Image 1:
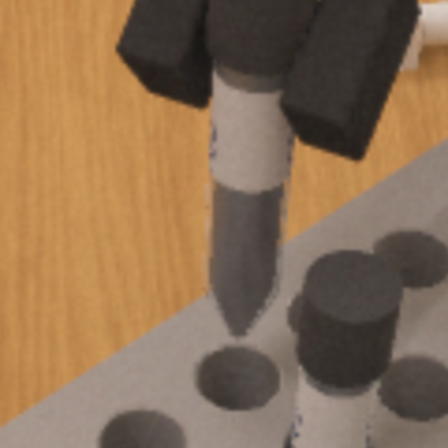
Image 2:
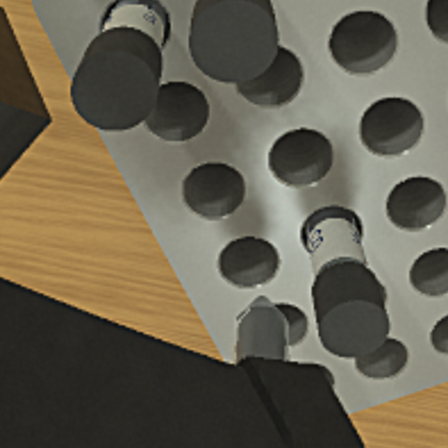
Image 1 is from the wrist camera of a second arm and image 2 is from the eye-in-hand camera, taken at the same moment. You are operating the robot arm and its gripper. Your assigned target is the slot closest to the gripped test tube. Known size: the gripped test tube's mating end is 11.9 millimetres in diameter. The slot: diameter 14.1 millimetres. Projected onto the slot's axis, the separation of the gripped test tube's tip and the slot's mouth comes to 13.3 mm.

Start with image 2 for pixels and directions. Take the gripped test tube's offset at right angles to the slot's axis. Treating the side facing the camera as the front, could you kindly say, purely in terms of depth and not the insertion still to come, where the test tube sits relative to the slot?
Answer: Behind it
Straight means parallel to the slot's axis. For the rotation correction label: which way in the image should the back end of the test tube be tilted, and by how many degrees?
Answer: Right, 4°
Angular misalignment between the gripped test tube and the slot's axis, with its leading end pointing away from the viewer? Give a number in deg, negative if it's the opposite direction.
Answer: +2
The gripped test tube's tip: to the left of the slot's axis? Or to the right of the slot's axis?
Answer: right
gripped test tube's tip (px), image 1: (237, 335)
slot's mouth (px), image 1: (238, 376)
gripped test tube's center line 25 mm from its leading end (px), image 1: (246, 211)
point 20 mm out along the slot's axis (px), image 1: (245, 292)
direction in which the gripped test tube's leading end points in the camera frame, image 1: [-0.01, 0.65, 0.76]
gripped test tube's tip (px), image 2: (262, 301)
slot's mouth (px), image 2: (248, 263)
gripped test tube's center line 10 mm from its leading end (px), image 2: (261, 326)
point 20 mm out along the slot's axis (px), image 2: (252, 311)
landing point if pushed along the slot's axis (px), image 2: (259, 269)
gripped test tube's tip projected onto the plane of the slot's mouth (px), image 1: (233, 390)
